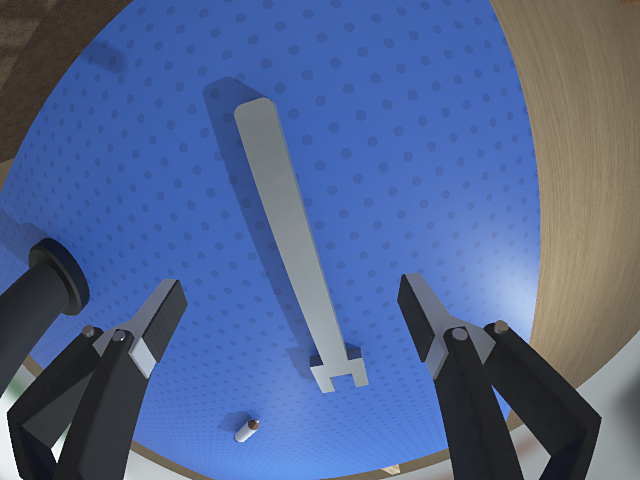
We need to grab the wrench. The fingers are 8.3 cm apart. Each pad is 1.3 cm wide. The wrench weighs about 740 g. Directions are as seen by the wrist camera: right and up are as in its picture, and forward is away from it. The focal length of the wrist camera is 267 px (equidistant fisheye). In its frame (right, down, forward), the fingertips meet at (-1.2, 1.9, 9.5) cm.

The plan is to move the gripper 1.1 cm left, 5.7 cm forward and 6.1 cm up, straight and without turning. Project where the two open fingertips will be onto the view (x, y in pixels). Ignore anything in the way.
(214, 173) and (351, 167)

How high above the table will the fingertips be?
1.0 cm

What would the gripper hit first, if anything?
Nothing

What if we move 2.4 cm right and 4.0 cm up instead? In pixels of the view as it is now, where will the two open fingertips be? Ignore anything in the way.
(241, 187) and (454, 185)

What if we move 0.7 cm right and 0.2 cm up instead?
(199, 289) and (416, 282)

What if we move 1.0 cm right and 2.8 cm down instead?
(212, 361) and (418, 354)
